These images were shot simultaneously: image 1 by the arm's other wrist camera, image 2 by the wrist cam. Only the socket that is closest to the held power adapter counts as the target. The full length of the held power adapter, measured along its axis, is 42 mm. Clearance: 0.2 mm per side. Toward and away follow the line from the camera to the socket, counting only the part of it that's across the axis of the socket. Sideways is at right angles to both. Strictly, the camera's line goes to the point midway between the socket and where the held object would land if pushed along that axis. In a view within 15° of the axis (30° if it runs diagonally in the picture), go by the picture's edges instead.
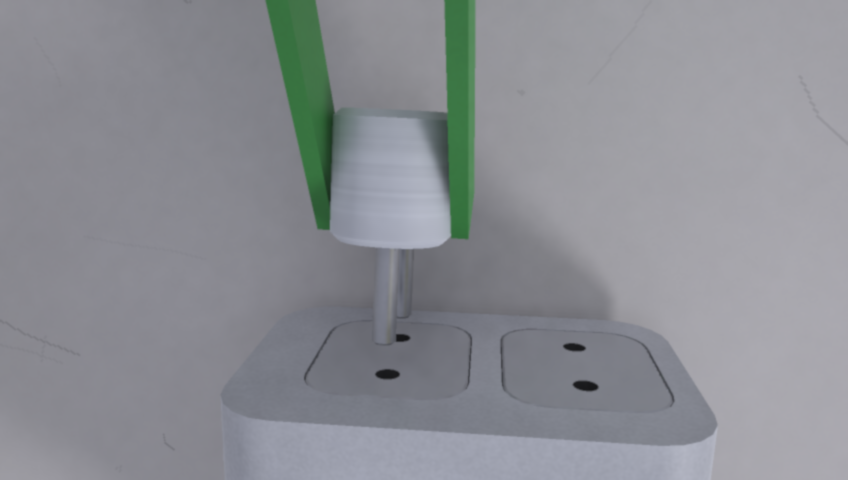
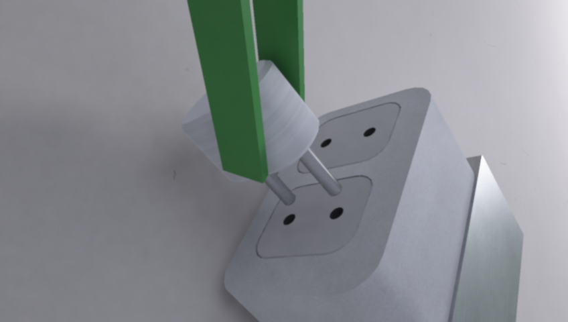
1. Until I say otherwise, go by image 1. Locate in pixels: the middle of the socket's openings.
[394, 354]
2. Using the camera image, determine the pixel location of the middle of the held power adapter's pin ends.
[392, 328]
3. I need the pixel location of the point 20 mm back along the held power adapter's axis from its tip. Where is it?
[396, 227]
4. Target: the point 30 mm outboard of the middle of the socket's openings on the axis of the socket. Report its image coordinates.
[395, 211]
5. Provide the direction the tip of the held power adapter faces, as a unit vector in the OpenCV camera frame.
[-0.05, 0.99, 0.16]
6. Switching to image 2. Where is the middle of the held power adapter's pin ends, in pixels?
[312, 196]
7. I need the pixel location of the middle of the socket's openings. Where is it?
[311, 216]
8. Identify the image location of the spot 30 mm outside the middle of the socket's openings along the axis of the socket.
[256, 148]
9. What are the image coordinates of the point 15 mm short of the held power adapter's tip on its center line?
[282, 162]
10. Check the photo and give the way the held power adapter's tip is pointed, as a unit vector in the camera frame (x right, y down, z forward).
[0.61, 0.70, 0.38]
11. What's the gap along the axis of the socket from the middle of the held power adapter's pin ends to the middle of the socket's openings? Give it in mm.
7.8 mm
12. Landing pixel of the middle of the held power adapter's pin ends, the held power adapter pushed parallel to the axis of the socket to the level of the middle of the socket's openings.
[326, 213]
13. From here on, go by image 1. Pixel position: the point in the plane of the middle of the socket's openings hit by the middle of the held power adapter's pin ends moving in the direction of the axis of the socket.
[392, 365]
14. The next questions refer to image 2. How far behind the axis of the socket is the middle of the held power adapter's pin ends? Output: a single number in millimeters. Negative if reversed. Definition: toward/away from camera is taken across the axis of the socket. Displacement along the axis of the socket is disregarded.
-3.8
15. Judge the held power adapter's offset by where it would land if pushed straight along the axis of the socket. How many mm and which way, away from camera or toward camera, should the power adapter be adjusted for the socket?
3.8 mm away from the camera.
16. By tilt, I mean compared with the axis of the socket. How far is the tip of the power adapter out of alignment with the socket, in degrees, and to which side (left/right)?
2.7 degrees, right
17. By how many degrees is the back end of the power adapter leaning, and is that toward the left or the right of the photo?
2.7°, toward the left.
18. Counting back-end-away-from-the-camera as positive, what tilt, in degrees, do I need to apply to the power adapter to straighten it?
-4.3 degrees
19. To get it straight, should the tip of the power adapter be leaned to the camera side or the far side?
Lean it 4.3° to the far side.
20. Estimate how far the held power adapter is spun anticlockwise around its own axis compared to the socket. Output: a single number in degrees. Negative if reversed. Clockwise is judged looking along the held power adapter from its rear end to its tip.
-2.6
